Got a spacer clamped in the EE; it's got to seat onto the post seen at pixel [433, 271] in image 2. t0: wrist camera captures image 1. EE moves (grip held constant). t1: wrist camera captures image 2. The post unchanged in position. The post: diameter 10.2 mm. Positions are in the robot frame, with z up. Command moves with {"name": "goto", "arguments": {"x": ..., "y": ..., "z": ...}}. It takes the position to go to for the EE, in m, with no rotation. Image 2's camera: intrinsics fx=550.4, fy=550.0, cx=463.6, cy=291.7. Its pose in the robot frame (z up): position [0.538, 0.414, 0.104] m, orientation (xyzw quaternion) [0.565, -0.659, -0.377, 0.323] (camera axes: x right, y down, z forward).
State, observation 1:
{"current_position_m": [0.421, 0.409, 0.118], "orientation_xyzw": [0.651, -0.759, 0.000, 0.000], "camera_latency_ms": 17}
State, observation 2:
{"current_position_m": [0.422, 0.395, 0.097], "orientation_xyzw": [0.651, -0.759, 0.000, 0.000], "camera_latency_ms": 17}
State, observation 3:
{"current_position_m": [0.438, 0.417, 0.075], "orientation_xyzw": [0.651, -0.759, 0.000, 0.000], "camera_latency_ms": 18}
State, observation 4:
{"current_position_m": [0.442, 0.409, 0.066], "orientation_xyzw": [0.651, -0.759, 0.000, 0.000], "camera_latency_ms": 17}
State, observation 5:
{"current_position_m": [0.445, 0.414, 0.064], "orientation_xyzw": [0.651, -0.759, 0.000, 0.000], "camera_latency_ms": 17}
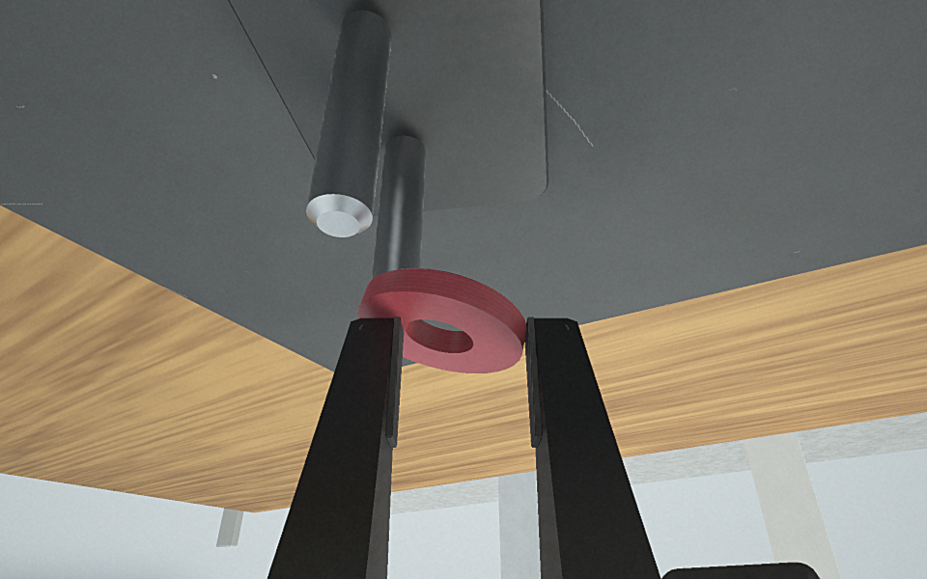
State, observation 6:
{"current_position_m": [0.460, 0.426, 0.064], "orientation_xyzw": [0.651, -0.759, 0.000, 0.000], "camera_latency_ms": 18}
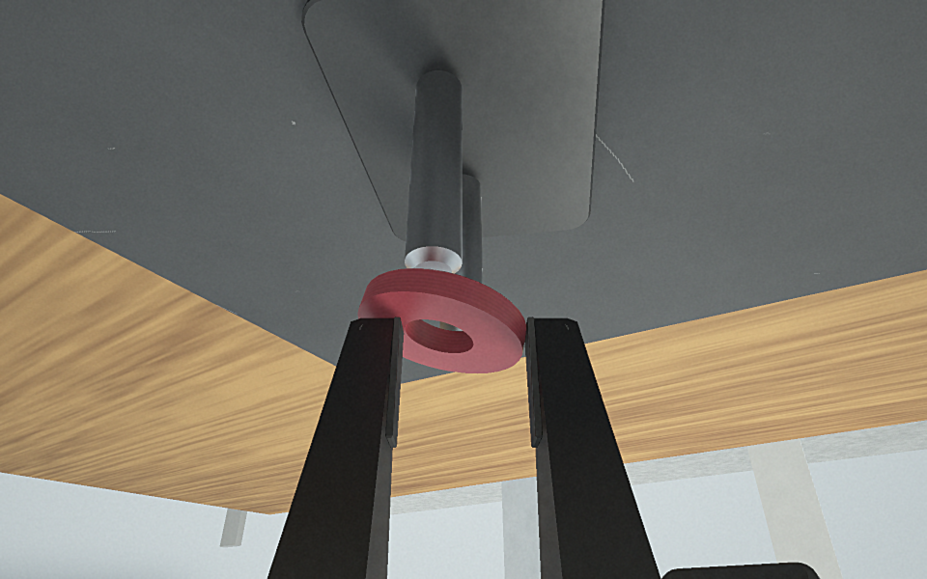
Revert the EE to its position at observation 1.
{"name": "goto", "arguments": {"x": 0.421, "y": 0.409, "z": 0.118}}

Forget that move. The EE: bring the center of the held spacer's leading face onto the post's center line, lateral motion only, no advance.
{"name": "goto", "arguments": {"x": 0.459, "y": 0.429, "z": 0.064}}

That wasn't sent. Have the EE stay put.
{"name": "goto", "arguments": {"x": 0.460, "y": 0.426, "z": 0.064}}
